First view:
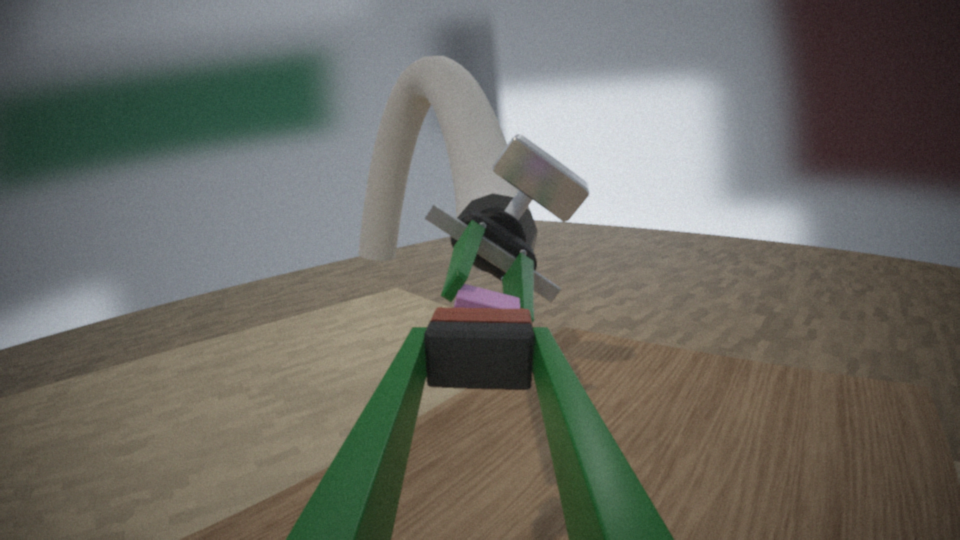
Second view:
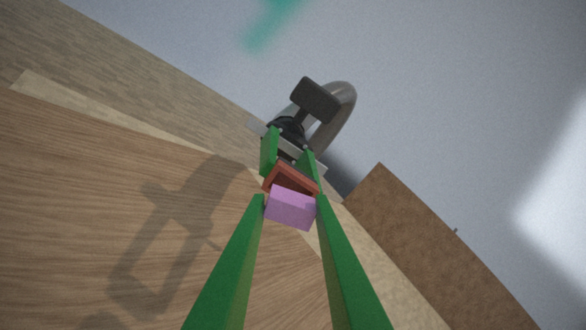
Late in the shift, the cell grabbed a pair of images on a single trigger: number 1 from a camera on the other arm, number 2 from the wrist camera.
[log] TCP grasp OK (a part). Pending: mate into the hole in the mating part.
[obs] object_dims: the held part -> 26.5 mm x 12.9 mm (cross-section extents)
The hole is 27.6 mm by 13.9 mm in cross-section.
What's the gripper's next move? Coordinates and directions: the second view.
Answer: Twist the part 14° clockwise, as seen from its tail end. Then guide it straight in.
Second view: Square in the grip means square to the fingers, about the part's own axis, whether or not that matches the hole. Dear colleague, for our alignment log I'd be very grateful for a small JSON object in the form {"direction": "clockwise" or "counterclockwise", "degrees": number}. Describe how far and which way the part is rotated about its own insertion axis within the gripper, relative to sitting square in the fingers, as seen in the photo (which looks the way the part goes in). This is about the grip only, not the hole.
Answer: {"direction": "clockwise", "degrees": 19}
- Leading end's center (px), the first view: (484, 319)
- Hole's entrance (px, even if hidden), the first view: (482, 334)
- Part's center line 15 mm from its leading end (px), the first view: (486, 307)
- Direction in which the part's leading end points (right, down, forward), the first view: [-0.06, 0.24, -0.97]
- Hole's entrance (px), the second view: (290, 190)
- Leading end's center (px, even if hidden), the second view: (290, 200)
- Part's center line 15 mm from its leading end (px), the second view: (289, 210)
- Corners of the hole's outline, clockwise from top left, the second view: (279, 170), (313, 193), (301, 209), (267, 187)
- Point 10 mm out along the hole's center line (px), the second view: (290, 196)
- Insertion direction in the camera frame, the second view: [0.00, -0.26, 0.97]
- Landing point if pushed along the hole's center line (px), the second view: (290, 190)
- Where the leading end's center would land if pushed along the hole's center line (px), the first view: (482, 334)
